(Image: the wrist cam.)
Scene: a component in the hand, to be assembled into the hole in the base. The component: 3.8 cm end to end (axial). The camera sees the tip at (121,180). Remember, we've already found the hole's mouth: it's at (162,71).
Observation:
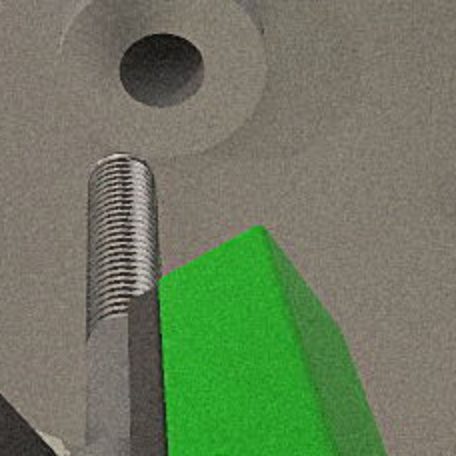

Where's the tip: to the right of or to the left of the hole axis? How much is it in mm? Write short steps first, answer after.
Tip at (121,180), hole at (162,71)
Gap along the axis ≈ 8.9 mm
Pushed straight in, it lands at (123,112)
Its miss has a component of 39.1 px left
Scale that way ≈ 13.11 px/mm
Offset = 39.1 / 13.11 = 3.0 mm
So: 3.0 mm left

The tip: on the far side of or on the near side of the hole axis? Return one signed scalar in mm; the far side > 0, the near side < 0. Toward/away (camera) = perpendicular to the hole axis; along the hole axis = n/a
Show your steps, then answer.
Tip at (121,180), hole at (162,71)
Gap along the axis ≈ 8.9 mm
Pushed straight in, it lands at (123,112)
Its miss has a component of 41.5 px to the far side
Scale that way ≈ 11.22 px/mm
Offset = 41.5 / 11.22 = 3.7 mm
So: 3.7

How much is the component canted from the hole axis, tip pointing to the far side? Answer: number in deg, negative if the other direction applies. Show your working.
If it were straight, the component would be seen about 35° from end-on
It's seen about 31° from end-on
Its rear end leans 35 - 31 = 4° to the near side, so its tip points to the far side
So: 4

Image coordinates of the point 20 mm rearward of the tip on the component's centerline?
(125,346)

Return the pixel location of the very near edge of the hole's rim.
(162,33)

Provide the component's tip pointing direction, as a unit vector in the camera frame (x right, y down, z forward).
[0.00, -0.59, 0.81]

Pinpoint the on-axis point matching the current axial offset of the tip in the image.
(163,137)
